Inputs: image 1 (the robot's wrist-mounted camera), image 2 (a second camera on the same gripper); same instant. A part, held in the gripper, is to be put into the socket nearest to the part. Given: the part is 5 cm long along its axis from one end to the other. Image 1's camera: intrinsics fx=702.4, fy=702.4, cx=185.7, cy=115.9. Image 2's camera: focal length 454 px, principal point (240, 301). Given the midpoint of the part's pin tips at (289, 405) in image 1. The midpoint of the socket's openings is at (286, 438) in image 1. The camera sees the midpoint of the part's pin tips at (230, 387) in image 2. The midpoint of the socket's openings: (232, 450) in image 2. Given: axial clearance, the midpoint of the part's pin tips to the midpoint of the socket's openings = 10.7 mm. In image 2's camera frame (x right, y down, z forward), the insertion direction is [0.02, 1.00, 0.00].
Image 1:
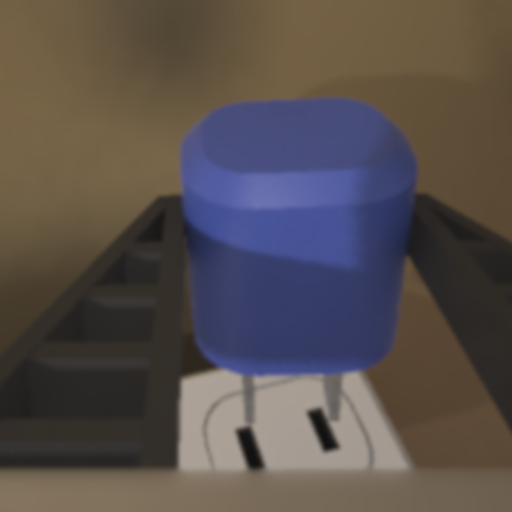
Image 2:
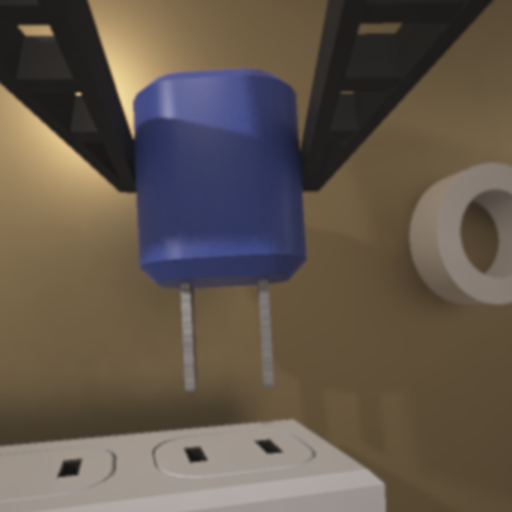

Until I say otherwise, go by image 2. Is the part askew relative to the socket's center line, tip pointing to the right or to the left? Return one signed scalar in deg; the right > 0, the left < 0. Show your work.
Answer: Tip at (230, 387)
50 mm back along its center line: (215, 98)
If it were straight, that would be at (223, 88)
The difference has a component of 8.5 px to the left
At about 5.86 px/mm, that's 8.5 / 5.86 = 1.5 mm
Its back end leans asin(1.5 / 50) = 2° that way, so its tip points to the right
So: 2
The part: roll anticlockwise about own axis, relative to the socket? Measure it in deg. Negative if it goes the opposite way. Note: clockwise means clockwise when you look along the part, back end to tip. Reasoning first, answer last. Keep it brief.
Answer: Across its tip, its midline runs from (187, 389) to (272, 385)
Matched to the socket, that would run from (187, 391) to (270, 384)
So it's rolled about 15° clockwise
So: -15
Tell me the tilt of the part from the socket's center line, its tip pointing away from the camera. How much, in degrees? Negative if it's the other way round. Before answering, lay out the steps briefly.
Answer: If it were straight, the part would be seen about 79° from end-on
It's seen about 83° from end-on
Its back end leans 83 - 79 = 4° further from the camera, so its tip points nearer to the camera
So: -4
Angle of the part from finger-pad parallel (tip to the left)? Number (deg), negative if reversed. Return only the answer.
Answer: -3
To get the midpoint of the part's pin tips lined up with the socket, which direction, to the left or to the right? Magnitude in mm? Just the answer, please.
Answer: 0.2 mm right
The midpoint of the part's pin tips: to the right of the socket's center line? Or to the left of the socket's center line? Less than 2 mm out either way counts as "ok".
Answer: ok
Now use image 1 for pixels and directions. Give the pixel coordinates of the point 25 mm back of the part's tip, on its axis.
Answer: (292, 288)
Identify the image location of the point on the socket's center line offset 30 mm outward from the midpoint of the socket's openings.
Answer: (297, 319)
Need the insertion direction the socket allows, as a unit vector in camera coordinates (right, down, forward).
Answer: [0.03, 0.82, 0.57]
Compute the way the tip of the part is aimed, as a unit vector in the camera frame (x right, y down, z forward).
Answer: [0.06, 0.85, 0.52]
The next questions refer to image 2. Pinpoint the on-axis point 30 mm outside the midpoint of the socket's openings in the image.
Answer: (228, 272)
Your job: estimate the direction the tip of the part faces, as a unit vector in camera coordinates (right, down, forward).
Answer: [0.05, 1.00, -0.07]
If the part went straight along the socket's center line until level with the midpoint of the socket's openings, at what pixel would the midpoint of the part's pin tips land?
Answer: (231, 451)
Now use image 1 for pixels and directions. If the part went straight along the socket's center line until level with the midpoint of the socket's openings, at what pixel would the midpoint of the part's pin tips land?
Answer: (286, 443)
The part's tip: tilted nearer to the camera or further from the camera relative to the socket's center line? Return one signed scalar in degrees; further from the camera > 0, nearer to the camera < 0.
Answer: -3
